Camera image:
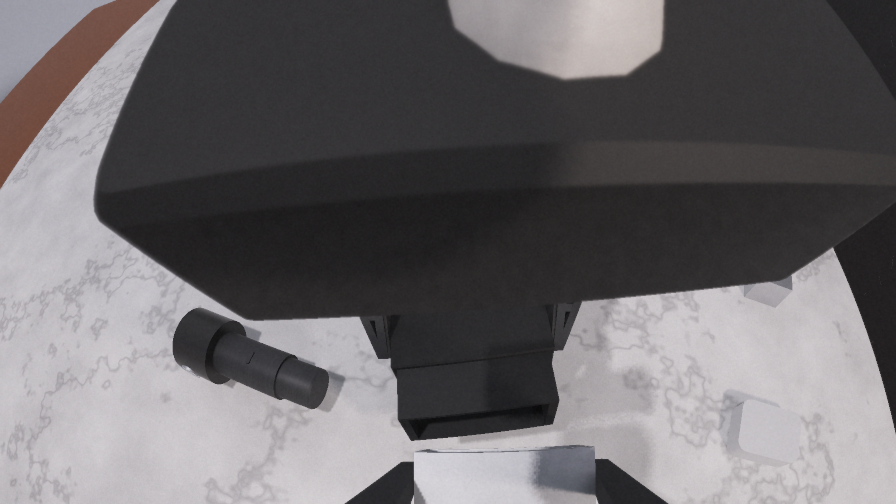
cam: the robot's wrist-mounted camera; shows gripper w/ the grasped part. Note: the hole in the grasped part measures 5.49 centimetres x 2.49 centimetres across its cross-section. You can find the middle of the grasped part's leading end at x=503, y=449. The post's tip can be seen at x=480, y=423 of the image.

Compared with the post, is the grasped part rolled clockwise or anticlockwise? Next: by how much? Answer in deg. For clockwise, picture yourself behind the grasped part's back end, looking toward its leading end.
0°
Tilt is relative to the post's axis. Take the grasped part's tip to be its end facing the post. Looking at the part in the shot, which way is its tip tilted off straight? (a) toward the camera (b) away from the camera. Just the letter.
a
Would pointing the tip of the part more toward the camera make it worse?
Yes
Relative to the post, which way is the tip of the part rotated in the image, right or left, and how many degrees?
Right, 6 degrees
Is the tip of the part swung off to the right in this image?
Yes.
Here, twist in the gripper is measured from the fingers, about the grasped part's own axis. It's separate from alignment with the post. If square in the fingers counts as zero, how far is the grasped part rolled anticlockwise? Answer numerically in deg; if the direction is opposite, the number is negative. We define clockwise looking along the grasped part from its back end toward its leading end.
-1
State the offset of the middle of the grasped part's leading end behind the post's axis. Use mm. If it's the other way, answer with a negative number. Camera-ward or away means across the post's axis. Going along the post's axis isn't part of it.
1
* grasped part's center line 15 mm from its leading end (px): x=504, y=491
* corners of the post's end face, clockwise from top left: x=397, y=419, x=559, y=400, x=552, y=424, x=410, y=441
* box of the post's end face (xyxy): [397, 400, 559, 441]
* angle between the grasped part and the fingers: 70°
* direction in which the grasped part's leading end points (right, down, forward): [0.00, -0.93, 0.38]
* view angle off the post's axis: 70°
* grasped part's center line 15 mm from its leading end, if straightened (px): x=509, y=491
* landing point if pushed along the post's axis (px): x=500, y=422
